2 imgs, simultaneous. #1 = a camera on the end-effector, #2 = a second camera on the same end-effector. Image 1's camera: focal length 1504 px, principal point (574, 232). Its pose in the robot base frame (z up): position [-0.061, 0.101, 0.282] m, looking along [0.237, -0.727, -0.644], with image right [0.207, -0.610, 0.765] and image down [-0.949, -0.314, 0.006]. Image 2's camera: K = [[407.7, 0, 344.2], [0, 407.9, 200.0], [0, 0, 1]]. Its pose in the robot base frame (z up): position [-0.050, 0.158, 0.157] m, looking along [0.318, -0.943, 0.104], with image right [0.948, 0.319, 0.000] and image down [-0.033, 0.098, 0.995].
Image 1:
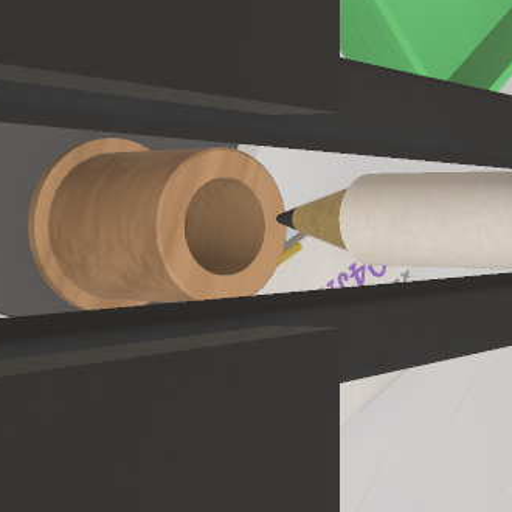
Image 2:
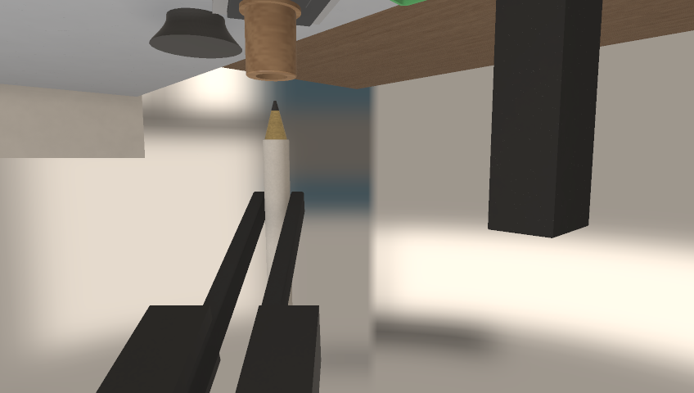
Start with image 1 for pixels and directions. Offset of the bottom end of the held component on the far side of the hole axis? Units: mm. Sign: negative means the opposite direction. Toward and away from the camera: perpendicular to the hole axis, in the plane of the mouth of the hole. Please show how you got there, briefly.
Image 1: leading end at (279, 218), hole at (225, 226)
Image 2: leading end at (274, 100), hole at (271, 76)
Let g be the gap along the axis, d the offset away from image 1's camera, and s the offset downward in image 1
s ≈ -1.0 mm
In image 1 it looks 6.5 mm out along the axis: 0.6 g + 0.8 d = 6.5
In image 2 it looks 9.3 mm out along the axis: 0.98 g + 0.18 d + 0.03 s = 9.3
Solving: g = 9.3 mm, d = 1.1 mm
Answer: +1.1

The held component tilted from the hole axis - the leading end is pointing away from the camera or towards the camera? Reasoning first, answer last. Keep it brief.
If it were straight, the held component would be seen about 39° from end-on
It's seen about 43° from end-on
Its back end leans 43 - 39 = 4° away from the camera, so its leading end points towards the camera
Answer: Towards
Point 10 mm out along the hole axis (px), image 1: (275, 226)
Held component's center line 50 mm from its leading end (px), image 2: (278, 220)
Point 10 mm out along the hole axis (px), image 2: (272, 102)
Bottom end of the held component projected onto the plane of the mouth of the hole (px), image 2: (274, 77)
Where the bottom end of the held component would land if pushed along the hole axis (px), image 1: (232, 218)

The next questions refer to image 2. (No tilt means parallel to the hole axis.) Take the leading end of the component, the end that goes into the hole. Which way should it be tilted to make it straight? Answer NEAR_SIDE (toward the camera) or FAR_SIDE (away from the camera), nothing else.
FAR_SIDE

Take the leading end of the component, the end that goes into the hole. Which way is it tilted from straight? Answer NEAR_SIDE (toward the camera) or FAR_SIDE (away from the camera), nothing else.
NEAR_SIDE
